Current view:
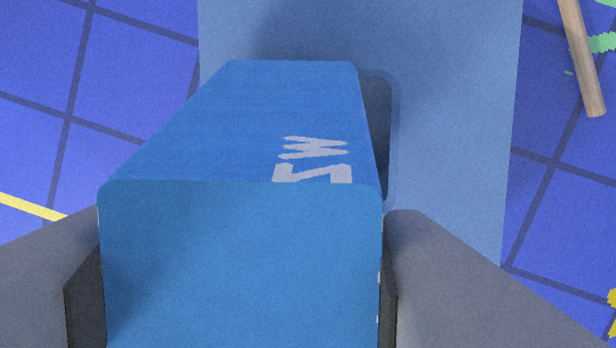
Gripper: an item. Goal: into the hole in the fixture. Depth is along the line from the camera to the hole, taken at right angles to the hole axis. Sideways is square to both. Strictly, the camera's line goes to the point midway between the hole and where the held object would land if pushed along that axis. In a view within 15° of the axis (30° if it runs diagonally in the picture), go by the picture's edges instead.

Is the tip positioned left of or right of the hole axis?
Left

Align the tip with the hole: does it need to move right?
Yes

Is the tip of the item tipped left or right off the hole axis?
Left

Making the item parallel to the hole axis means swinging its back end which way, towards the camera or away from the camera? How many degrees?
4.0 deg away

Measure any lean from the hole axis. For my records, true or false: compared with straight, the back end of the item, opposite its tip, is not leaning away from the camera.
True

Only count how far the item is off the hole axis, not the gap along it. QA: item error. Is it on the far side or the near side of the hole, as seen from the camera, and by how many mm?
Near side, 2 mm

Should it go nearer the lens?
No

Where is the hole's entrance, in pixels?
[321, 143]

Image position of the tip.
[289, 126]

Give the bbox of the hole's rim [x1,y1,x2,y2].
[254, 74, 392, 209]

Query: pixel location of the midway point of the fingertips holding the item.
[256, 246]

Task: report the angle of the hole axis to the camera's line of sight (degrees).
18.5

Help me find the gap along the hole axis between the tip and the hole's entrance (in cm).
0.5

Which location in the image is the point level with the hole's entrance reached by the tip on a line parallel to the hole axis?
[293, 119]

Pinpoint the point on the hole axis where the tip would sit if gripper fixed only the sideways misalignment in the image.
[318, 150]
